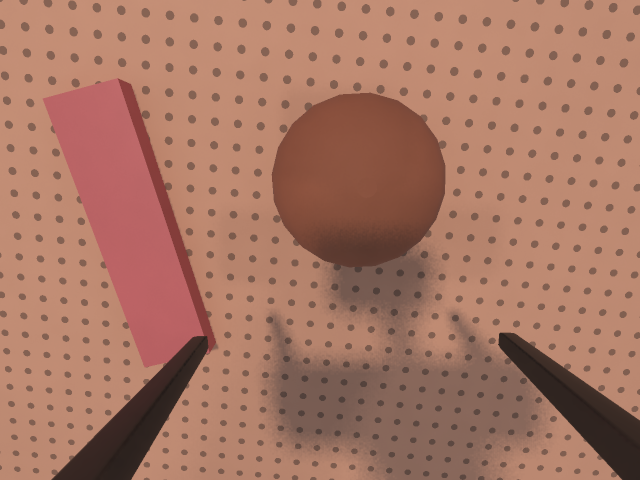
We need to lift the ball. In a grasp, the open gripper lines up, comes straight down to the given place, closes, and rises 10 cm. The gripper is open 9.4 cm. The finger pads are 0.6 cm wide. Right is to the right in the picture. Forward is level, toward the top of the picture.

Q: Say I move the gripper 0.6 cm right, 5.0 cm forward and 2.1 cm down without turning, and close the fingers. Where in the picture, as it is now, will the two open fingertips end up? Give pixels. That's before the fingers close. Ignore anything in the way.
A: [234, 182] and [500, 178]

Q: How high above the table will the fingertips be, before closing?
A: 6.5 cm

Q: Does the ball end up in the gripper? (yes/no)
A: no

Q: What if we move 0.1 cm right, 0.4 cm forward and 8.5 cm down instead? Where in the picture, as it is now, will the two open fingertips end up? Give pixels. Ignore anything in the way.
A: [258, 261] and [426, 259]

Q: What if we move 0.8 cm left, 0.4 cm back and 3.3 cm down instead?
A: [214, 312] and [438, 310]
